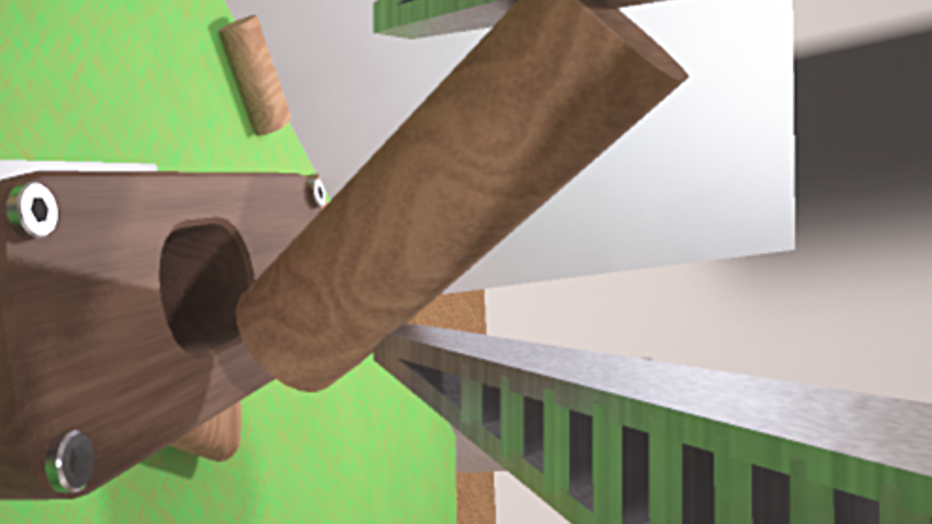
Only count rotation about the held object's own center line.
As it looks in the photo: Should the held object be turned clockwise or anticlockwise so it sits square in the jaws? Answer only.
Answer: Clockwise

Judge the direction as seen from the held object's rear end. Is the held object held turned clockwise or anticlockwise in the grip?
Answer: Anticlockwise
